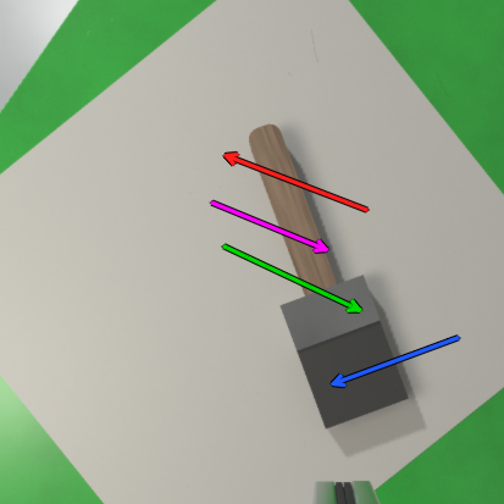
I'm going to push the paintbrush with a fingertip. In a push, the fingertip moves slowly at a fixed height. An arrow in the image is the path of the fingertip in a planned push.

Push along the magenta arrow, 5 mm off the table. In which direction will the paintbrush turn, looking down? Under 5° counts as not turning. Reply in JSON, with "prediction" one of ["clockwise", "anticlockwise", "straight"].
{"prediction": "clockwise"}
